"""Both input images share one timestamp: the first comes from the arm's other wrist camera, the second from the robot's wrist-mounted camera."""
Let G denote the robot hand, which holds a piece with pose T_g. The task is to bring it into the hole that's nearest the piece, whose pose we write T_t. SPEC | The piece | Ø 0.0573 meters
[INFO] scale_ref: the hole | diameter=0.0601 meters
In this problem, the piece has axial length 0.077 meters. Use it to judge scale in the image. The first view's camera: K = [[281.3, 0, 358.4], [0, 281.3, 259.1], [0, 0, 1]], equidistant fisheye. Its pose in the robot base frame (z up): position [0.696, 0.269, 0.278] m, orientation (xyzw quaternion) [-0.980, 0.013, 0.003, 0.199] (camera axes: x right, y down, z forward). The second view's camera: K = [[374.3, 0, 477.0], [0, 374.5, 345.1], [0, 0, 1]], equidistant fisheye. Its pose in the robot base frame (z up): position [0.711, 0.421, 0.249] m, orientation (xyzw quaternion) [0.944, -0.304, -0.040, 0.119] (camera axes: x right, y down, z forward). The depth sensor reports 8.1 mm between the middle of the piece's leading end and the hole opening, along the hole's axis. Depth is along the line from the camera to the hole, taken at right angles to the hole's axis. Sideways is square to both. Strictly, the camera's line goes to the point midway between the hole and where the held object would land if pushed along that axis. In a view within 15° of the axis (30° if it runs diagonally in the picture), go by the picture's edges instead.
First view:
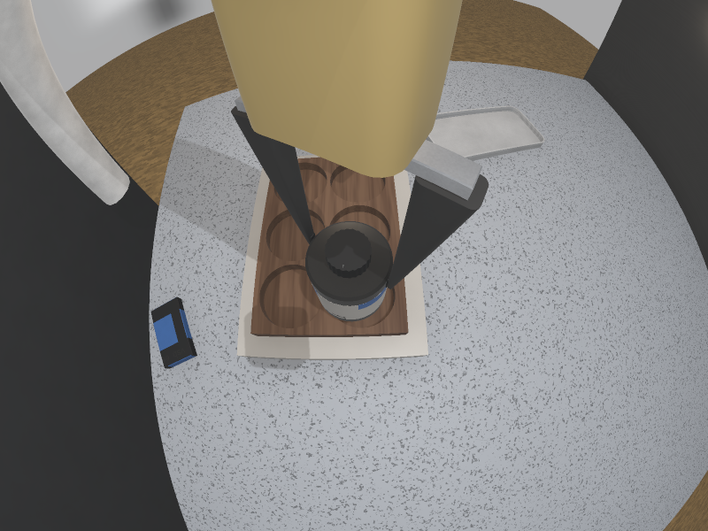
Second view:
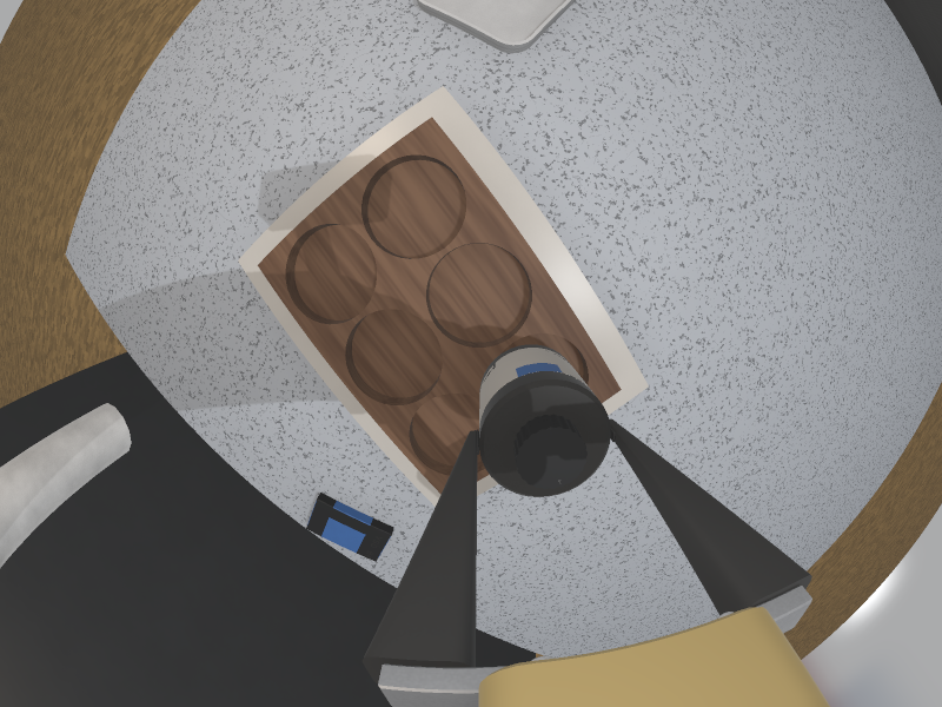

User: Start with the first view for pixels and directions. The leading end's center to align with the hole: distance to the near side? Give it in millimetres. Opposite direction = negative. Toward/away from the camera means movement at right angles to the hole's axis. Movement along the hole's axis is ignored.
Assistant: 2.7

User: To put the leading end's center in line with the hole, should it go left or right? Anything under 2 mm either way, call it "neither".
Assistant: right

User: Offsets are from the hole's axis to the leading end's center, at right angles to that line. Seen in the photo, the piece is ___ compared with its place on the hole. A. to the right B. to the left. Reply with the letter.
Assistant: B

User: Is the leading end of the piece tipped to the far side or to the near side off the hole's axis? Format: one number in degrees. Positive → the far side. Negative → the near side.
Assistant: -1.2

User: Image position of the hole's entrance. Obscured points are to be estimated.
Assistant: (361, 294)

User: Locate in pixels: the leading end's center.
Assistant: (351, 289)

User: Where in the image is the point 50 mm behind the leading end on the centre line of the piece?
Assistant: (349, 266)

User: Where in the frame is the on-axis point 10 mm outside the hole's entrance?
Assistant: (361, 291)

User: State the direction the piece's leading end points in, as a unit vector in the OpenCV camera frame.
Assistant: [0.01, 0.41, 0.91]

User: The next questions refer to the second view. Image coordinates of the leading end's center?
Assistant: (529, 391)

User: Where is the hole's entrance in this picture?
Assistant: (540, 382)

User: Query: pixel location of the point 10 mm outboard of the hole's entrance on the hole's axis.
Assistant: (543, 388)

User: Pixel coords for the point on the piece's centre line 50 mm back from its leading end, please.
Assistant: (542, 429)

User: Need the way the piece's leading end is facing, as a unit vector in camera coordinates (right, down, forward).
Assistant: [0.01, -0.23, 0.97]

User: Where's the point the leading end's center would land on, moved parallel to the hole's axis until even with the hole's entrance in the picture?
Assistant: (527, 386)

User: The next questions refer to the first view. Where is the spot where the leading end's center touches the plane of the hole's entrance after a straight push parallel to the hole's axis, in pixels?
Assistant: (352, 291)
